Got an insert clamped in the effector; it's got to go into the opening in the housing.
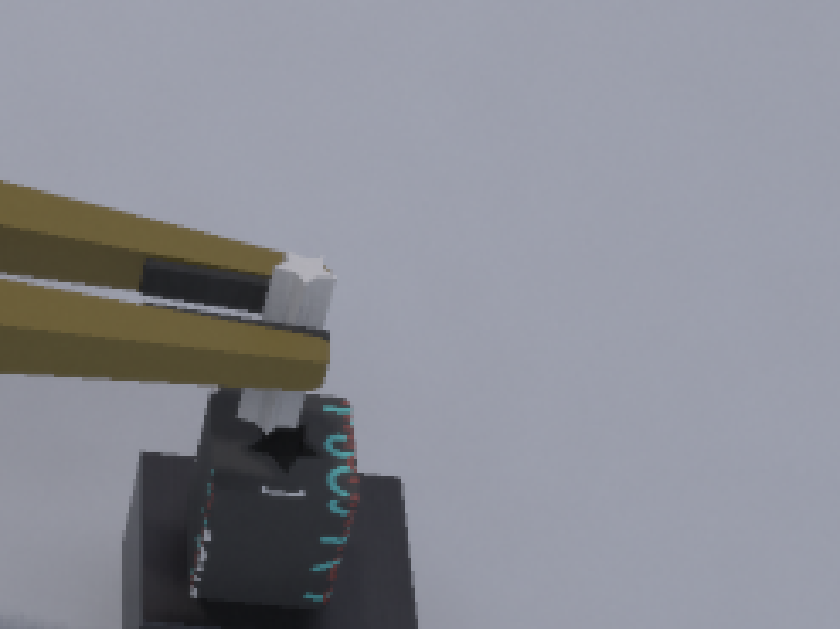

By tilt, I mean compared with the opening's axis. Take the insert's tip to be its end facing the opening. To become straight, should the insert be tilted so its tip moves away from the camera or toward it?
It should be tilted so its tip moves away from the camera.
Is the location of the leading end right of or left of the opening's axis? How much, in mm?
Left, 3 mm
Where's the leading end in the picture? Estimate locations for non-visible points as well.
[266, 416]
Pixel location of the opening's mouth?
[283, 442]
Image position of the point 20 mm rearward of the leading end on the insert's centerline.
[298, 295]
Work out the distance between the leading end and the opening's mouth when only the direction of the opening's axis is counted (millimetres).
4 mm
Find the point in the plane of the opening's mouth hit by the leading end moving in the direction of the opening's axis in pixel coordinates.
[261, 438]
